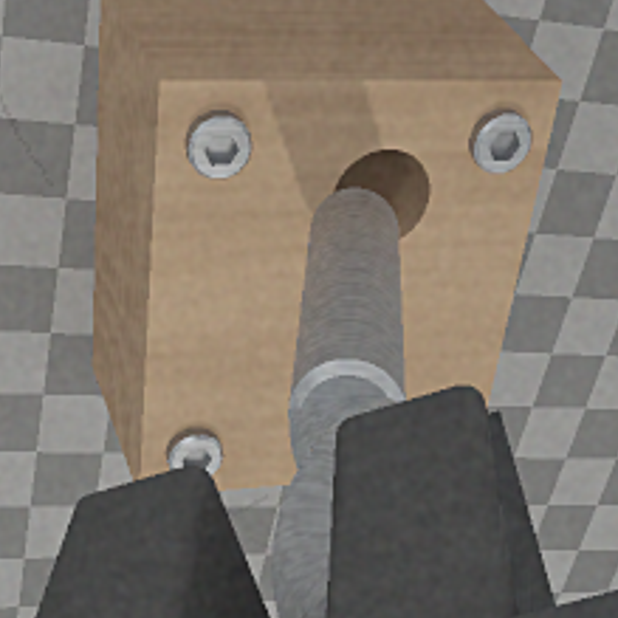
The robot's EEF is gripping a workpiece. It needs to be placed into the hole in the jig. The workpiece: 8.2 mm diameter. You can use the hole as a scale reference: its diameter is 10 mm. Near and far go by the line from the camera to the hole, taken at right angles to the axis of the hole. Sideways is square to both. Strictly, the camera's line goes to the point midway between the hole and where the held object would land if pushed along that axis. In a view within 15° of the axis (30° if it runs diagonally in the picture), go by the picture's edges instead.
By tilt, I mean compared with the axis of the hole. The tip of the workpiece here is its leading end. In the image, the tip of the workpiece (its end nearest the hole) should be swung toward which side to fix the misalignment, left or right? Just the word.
left
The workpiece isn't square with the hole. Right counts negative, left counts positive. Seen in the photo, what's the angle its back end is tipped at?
9.6°
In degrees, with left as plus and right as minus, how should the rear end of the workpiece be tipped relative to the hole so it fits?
-9.6°
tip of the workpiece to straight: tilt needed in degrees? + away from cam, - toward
-20.0°
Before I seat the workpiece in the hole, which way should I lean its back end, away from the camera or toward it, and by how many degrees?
Away from the camera, by 20.0 degrees.
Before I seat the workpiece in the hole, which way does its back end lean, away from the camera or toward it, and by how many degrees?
Toward the camera, by 20.0 degrees.
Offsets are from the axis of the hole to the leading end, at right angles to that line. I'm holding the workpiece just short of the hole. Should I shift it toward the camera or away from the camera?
I should shift it away from the camera.
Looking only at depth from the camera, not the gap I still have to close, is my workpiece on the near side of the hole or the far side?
It's on the near side.
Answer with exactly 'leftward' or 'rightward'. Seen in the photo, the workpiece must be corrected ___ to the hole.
rightward
